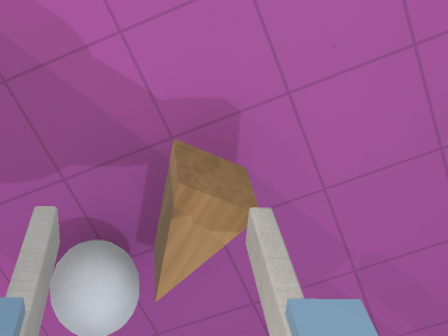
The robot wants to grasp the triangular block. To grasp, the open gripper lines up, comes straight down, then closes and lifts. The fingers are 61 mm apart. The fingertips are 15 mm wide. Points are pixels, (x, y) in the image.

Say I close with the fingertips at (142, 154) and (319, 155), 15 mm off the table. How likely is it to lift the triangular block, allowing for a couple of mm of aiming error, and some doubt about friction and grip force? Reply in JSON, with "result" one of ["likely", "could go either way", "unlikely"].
{"result": "could go either way"}
